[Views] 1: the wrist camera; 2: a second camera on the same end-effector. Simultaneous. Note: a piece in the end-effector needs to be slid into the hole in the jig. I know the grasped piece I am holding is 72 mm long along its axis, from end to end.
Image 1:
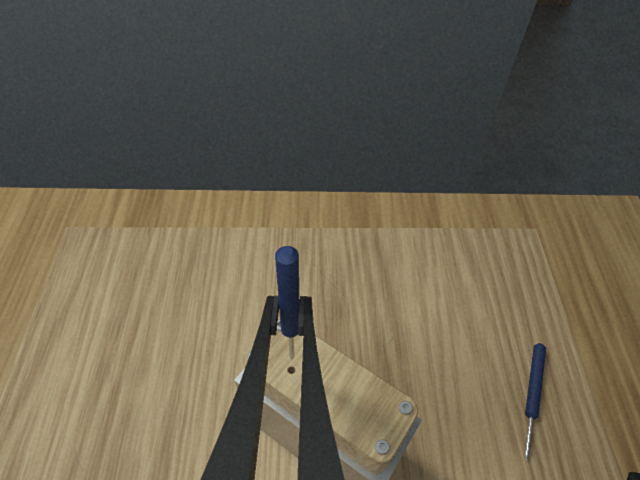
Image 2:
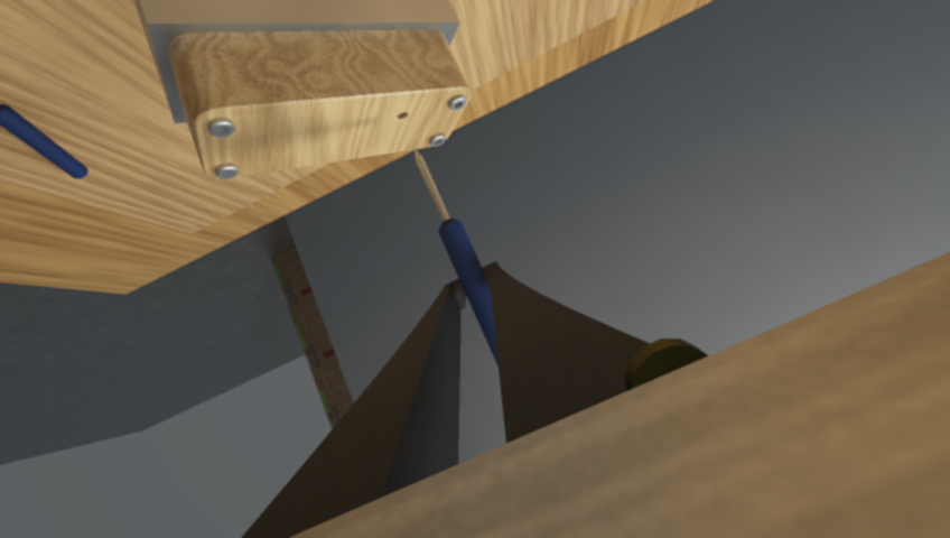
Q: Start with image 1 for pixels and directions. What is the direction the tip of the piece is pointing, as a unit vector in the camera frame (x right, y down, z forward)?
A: [-0.02, 0.64, 0.77]

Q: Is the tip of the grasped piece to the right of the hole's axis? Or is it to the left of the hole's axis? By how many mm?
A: right, 0.5 mm

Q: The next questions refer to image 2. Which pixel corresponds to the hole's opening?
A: [402, 116]

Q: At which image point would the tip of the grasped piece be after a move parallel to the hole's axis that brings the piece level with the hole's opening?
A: [400, 117]

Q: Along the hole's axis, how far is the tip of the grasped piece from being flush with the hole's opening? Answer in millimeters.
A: 11.2 mm

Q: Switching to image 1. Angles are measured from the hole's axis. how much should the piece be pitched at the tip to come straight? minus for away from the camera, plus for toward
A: -3.0°

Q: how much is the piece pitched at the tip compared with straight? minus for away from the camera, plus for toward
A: +3.0°

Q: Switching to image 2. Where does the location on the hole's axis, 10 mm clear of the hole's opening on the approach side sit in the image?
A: [415, 145]

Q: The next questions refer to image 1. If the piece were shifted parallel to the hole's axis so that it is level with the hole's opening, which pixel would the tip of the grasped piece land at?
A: [292, 370]

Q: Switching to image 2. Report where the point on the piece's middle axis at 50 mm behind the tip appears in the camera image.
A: [485, 306]

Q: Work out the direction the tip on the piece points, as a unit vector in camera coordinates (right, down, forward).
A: [-0.41, -0.90, 0.14]

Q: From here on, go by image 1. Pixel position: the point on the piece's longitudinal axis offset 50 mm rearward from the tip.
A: [288, 292]

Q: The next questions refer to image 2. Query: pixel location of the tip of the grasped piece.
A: [414, 149]

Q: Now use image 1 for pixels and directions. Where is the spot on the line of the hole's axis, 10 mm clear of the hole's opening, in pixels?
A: [290, 360]

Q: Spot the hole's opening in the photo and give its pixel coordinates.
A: [291, 369]

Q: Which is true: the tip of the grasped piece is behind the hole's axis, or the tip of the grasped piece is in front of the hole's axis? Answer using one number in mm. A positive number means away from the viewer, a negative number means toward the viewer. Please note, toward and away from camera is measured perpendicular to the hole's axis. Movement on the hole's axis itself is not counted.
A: -0.2

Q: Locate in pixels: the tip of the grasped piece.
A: [292, 359]

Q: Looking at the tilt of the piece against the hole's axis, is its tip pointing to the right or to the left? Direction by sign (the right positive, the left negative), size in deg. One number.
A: -0.5

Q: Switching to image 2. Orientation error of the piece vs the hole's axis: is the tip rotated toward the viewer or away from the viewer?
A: toward

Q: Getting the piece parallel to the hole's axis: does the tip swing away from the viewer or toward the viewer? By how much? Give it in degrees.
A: away, 3.0°

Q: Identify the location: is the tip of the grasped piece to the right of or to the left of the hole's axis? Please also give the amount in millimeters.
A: left, 0.6 mm
